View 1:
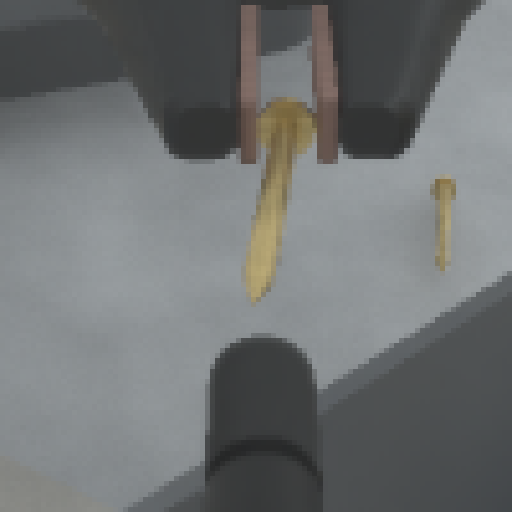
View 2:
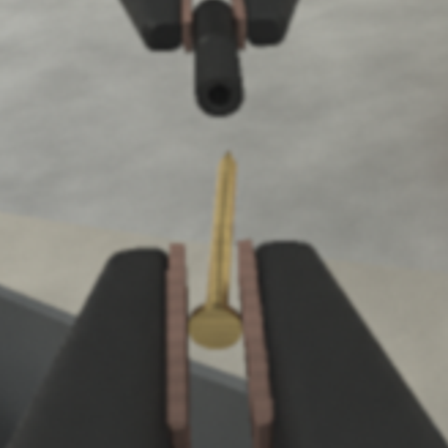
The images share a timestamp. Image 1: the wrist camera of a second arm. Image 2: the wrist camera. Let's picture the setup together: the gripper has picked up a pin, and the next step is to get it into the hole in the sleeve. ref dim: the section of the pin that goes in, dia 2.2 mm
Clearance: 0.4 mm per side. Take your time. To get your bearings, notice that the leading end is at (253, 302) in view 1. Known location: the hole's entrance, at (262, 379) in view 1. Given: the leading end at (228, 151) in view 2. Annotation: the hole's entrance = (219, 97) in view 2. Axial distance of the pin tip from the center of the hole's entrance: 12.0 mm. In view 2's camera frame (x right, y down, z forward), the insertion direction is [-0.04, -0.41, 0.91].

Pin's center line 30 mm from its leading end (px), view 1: (286, 131)
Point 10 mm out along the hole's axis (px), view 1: (262, 301)
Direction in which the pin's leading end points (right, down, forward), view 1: [-0.07, 0.41, -0.91]
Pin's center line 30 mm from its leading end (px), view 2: (215, 321)
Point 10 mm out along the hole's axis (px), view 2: (223, 135)
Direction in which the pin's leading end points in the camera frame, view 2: [0.04, -0.42, 0.91]
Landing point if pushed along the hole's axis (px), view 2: (224, 104)
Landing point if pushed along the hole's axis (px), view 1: (253, 394)
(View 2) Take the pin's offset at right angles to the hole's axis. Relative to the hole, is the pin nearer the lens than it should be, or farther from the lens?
Farther
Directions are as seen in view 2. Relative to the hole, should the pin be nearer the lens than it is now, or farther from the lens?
Nearer
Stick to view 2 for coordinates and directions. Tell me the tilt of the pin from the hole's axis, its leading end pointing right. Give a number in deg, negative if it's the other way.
4.8
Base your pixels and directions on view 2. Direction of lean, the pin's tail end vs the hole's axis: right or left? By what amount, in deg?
Left, 4.8°
